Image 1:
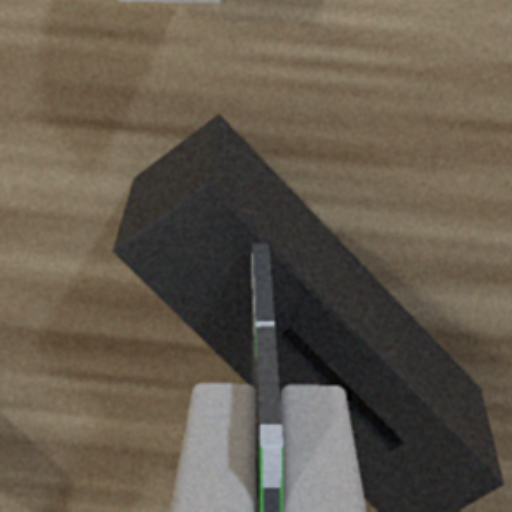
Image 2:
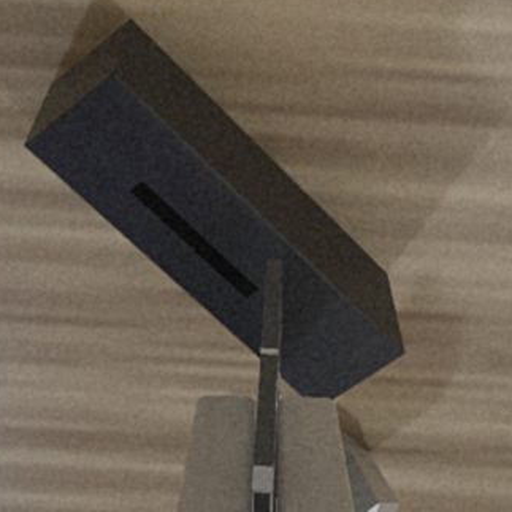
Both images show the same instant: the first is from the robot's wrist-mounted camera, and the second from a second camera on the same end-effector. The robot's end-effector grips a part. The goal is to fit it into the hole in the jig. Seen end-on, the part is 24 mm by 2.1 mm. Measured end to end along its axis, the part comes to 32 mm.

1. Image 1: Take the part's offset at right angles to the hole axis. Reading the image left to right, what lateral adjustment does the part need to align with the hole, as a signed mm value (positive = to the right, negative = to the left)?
+10.7 mm
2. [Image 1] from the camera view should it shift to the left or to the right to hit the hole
to the right
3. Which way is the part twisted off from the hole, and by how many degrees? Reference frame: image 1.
Clockwise, 41°
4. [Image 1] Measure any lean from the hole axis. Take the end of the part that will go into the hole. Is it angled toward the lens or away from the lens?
Away from the lens
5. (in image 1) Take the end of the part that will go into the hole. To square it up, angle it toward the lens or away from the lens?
Toward the lens
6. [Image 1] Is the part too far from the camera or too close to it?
Too close to the camera, by 12.4 mm.
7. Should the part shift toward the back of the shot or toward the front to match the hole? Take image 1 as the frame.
Toward the back
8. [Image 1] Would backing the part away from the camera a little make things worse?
No
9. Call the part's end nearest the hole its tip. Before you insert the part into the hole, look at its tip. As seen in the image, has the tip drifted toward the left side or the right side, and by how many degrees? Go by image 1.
The left side, 4 degrees
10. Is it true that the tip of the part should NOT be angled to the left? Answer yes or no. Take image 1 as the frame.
yes
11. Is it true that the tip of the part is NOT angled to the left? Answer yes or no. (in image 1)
no
